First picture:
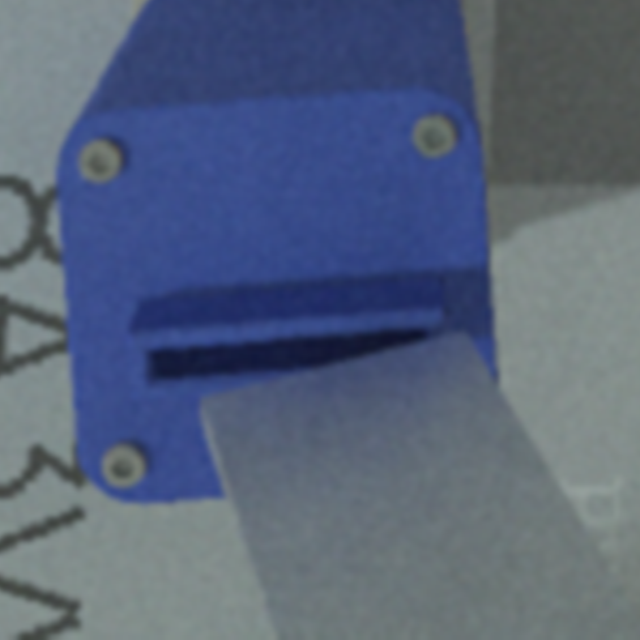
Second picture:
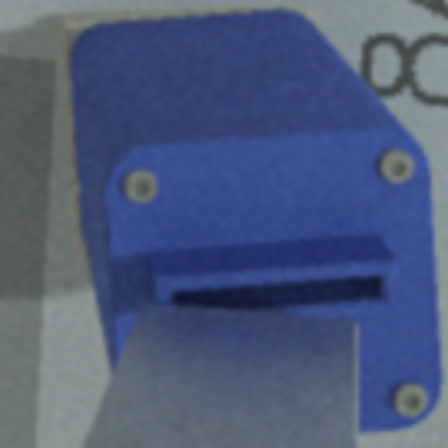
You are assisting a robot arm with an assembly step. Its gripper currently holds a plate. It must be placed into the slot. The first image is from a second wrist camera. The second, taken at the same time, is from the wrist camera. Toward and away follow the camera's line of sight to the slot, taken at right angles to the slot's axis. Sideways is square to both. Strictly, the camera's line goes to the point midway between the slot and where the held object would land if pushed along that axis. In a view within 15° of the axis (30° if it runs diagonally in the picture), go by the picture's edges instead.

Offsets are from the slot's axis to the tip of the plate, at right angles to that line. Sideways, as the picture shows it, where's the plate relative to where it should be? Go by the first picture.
Too far right

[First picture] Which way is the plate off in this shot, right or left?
It's off to the right.

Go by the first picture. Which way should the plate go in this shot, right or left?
It should go left.

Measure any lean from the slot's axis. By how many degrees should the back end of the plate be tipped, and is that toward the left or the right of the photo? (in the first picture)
18.6°, toward the left.

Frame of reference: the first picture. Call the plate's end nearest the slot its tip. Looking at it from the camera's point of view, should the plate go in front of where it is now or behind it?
behind

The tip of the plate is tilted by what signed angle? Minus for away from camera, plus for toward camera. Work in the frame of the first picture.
+5.5°

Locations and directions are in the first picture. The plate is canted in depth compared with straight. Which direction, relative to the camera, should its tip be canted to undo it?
Away from the camera

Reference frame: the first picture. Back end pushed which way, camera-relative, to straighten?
Toward the camera.
